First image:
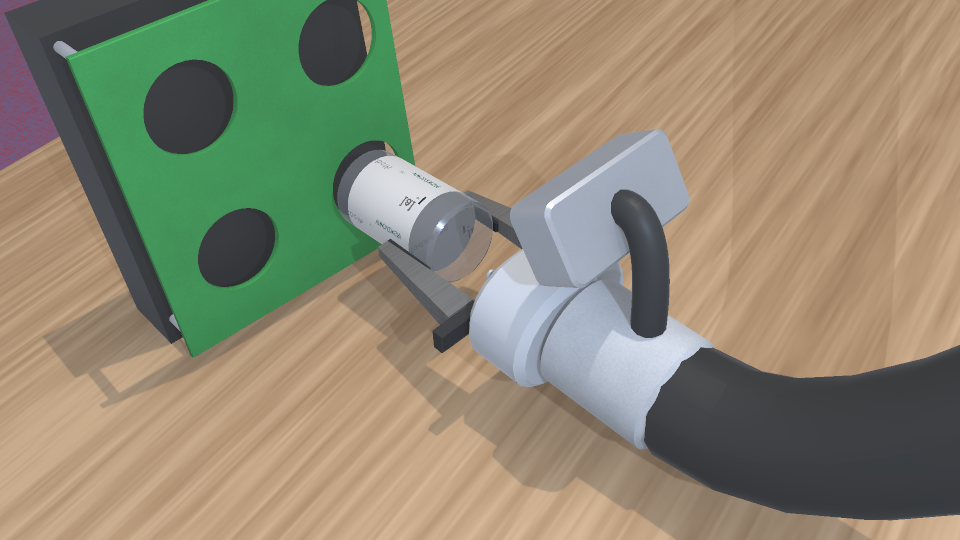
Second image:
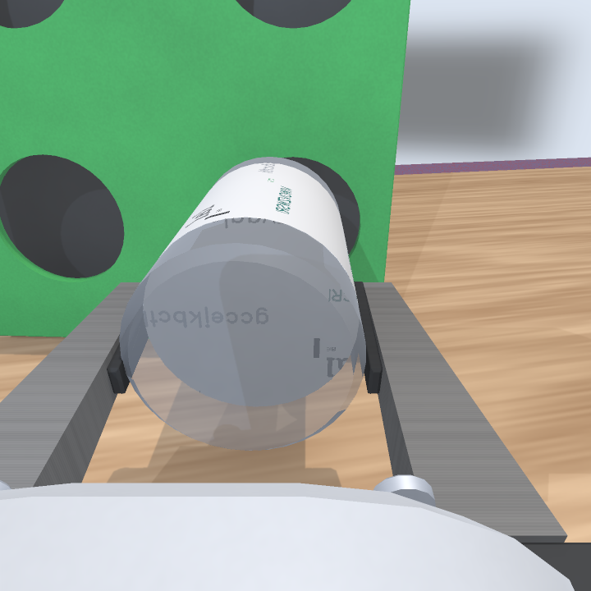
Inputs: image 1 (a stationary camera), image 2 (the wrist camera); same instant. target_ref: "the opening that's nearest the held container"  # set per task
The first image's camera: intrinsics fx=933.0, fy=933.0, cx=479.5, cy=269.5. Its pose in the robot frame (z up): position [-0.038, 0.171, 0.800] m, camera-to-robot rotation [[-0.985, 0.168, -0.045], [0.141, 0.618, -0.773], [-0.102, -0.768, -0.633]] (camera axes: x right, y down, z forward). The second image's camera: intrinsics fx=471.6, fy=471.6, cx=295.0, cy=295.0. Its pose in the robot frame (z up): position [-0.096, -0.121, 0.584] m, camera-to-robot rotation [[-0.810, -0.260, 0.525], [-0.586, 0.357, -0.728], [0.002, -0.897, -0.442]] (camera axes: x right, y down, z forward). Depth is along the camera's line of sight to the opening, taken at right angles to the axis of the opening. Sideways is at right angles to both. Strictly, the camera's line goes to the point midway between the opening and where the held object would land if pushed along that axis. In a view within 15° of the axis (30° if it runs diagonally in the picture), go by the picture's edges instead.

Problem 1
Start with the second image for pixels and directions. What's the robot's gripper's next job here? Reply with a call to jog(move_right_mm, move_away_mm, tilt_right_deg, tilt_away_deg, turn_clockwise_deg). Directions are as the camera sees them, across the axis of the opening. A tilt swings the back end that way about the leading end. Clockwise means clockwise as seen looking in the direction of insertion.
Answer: jog(6.4, 1.8, -1, 0, 0)

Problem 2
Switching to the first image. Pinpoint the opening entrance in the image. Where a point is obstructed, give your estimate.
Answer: [367, 179]

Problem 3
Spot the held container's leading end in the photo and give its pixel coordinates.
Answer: [368, 186]

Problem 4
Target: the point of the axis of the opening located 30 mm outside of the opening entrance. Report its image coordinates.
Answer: [403, 201]

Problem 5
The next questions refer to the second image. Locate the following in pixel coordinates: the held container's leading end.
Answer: [272, 225]

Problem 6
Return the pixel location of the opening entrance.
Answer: [293, 225]

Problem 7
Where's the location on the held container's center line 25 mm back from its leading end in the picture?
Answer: [265, 256]

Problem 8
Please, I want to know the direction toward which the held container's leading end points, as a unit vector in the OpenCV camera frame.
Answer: [0.03, -0.45, 0.89]

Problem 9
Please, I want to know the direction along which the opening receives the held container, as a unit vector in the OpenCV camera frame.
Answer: [0.04, -0.44, 0.90]

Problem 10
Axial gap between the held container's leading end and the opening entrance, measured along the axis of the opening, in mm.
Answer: 10 mm

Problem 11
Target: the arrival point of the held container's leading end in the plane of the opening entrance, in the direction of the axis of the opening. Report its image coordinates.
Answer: [274, 216]

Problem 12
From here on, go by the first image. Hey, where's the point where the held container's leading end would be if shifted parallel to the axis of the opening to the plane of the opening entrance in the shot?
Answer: [357, 179]
